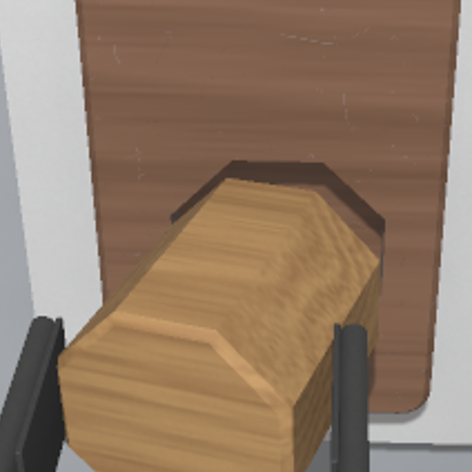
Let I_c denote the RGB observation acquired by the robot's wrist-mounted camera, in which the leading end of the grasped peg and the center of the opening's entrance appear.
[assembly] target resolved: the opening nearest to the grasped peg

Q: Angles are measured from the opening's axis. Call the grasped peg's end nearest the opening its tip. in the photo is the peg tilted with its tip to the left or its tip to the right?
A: right
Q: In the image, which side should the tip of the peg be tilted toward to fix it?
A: Left
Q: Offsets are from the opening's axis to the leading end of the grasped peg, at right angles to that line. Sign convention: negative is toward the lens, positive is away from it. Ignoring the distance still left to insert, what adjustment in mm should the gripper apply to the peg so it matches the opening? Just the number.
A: 9
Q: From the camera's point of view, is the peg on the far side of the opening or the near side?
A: The near side
